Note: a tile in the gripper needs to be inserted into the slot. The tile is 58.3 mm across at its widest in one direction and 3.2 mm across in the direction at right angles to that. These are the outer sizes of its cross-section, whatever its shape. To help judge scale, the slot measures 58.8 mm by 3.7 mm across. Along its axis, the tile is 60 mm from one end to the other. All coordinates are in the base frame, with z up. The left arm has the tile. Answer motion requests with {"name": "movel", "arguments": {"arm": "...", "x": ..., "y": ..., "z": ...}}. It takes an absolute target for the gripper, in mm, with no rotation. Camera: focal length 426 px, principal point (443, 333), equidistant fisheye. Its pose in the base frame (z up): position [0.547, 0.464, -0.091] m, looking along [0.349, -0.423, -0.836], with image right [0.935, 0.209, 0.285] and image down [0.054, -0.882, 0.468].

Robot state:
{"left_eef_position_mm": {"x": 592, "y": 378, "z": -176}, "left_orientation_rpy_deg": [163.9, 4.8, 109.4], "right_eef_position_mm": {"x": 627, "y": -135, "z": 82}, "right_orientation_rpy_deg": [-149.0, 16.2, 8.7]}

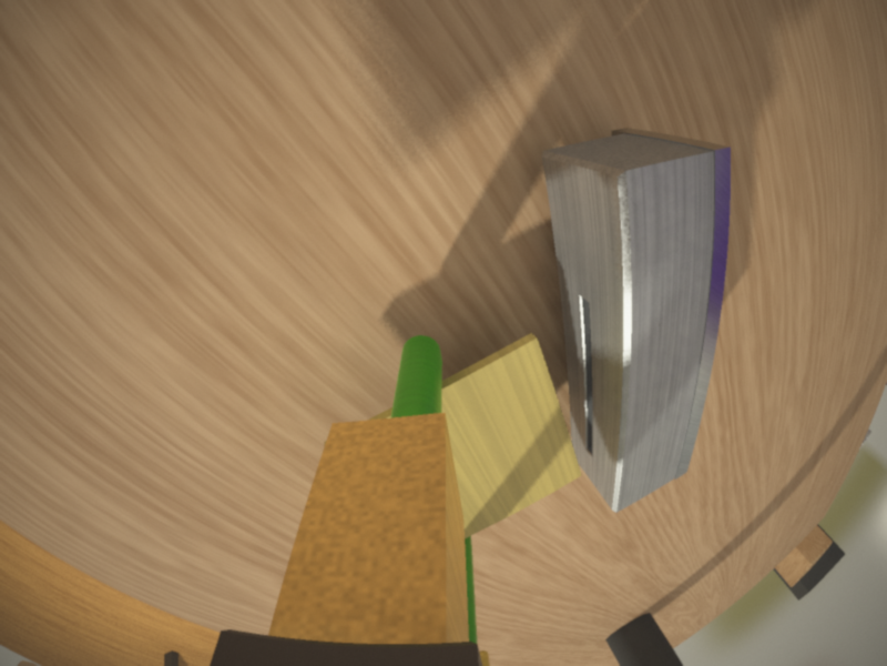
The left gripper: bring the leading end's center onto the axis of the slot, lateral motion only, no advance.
{"name": "movel", "arguments": {"arm": "left", "x": 590, "y": 383, "z": -176}}
